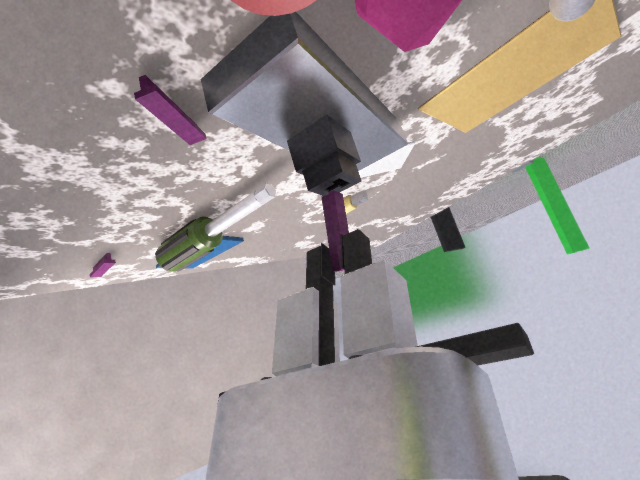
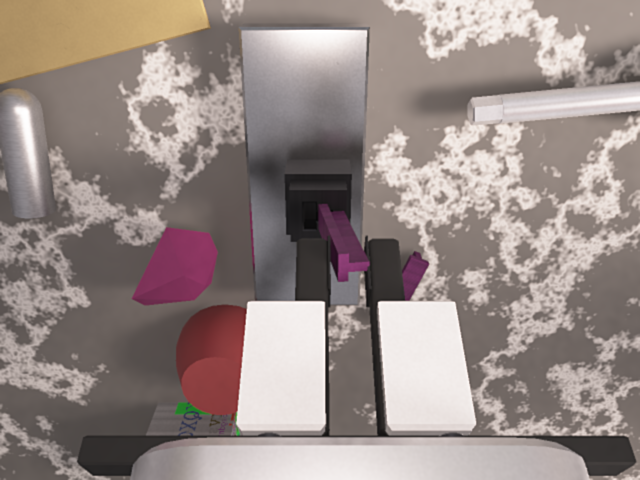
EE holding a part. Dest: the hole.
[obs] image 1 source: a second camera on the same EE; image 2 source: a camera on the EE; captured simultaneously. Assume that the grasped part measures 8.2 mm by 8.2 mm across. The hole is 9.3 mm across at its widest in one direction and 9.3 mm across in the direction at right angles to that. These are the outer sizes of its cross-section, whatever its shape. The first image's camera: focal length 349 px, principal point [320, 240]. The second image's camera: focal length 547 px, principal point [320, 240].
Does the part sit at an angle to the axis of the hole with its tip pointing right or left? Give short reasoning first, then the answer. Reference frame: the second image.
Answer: Tip at [331, 215]
30 mm back along its center line: [350, 259]
If it were straight, that would be at [333, 259]
The difference has a component of 17.2 px right
At about 3.76 px/mm, that's 17.2 / 3.76 = 4.6 mm
Its tail end leans asin(4.6 / 30) = 9° that way, so its tip points left
Answer: left
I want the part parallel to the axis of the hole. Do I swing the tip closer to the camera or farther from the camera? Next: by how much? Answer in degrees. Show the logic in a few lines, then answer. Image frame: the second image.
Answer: Tip at [331, 215]
30 mm back along its center line: [350, 259]
If it were straight, that would be at [333, 259]
The difference has a component of 0.9 px farther from the camera
At about 3.34 px/mm, that's 0.9 / 3.34 = 0.3 mm
Its tail end leans asin(0.3 / 30) = 1° that way, so its tip points closer to the camera
Answer: 1° farther
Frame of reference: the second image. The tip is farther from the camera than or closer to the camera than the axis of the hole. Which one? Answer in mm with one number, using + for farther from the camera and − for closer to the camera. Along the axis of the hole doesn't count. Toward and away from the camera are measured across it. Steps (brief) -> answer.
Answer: The second image: tip at [331, 215], hole at [318, 216]
The first image: tip at [330, 194], hole at [335, 185]
Let g be the gap along the axis, d the offset away from the second image's camera, and s the offset to the right in the second image
s ≈ 4.2 mm
In the second image it looks -0.3 mm out along the axis: 0.39 g + 0.92 d - 0.03 s = -0.3
In the first image it looks 3.0 mm out along the axis: 0.92 g - 0.34 d + 0.16 s = 3.0
Solving: g = 2.1 mm, d = -1.1 mm
Answer: -1.1
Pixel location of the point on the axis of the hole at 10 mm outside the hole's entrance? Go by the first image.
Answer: [341, 206]
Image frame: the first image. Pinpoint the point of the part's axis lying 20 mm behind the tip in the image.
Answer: [337, 238]
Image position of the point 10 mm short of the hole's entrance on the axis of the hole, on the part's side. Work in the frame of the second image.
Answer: [318, 229]
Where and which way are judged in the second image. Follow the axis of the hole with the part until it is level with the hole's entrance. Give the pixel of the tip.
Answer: [331, 213]
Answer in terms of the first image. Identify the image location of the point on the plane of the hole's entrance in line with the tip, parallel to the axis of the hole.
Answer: [329, 190]
